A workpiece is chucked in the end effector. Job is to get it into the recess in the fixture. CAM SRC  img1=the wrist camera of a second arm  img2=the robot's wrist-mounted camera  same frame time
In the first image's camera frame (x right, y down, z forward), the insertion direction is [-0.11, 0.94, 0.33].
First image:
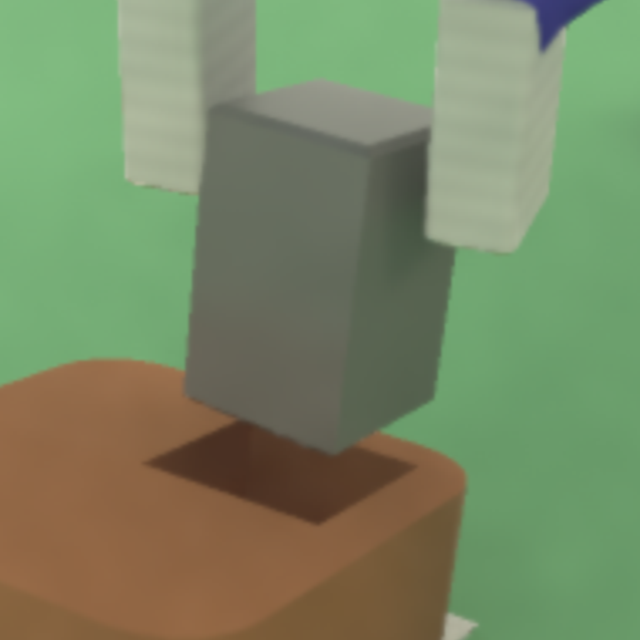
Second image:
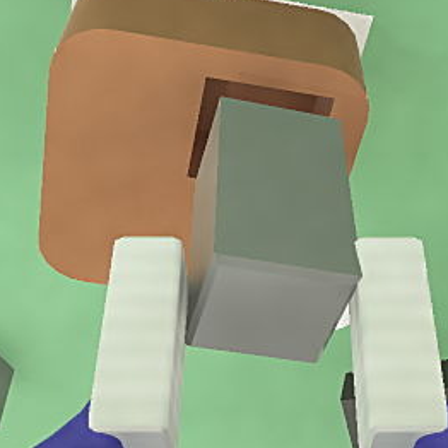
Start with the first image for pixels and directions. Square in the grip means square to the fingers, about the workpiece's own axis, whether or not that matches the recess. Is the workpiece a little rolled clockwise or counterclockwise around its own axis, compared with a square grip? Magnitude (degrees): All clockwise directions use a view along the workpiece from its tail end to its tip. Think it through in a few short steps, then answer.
Across its tip, its midline runs from (244, 379) to (377, 431)
Square in the fingers, that would run from (234, 386) to (387, 423)
So it's rolled about 15° clockwise
Final answer: 15 deg clockwise
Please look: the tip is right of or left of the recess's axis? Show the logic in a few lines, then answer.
Tip at (309, 404), recess at (283, 464)
Gap along the axis ≈ 6.0 mm
Pushed straight in, it lands at (303, 458)
Its miss has a component of 19.0 px right
Scale that way ≈ 9.72 px/mm
Offset = 19.0 / 9.72 = 2.0 mm
Final answer: Right
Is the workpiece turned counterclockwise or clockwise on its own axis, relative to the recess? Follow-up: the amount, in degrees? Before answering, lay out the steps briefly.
Across its tip, its midline runs from (244, 379) to (377, 431)
Matched to the recess, that would run from (241, 380) to (380, 429)
So it's rolled about 3° clockwise
Final answer: 3 deg clockwise
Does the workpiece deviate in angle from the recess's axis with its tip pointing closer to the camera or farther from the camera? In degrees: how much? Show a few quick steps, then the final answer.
If it were straight, the workpiece would be seen about 70° from end-on
It's seen about 65° from end-on
Its tail end leans 70 - 65 = 5° closer to the camera, so its tip points farther from the camera
Final answer: 5 deg farther
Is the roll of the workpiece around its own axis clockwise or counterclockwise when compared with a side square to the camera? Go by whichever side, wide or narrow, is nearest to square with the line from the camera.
Clockwise
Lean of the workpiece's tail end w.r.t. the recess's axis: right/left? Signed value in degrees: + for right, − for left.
0
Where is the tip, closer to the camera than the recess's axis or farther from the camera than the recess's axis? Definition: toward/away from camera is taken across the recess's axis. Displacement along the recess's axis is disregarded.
Farther
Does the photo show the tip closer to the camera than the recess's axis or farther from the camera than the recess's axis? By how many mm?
2.3 mm farther
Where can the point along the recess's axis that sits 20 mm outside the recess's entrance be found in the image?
(304, 277)
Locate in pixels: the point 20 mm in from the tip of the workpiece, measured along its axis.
(330, 219)
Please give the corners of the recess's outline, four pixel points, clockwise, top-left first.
(141, 463), (253, 413), (419, 466), (318, 525)
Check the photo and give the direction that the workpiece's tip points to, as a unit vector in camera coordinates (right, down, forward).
[-0.10, 0.91, 0.41]
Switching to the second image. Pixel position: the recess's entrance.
(258, 138)
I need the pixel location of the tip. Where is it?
(265, 148)
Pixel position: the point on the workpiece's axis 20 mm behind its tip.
(267, 248)
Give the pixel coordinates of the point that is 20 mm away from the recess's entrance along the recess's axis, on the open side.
(257, 224)
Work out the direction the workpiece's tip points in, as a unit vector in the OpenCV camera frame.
[-0.02, -0.60, 0.80]
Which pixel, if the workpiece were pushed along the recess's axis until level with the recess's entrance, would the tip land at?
(265, 125)
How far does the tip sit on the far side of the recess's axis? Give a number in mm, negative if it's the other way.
-2.8
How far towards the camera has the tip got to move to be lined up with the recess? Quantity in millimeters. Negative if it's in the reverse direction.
-2.8
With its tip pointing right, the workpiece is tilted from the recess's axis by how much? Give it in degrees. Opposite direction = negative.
-1
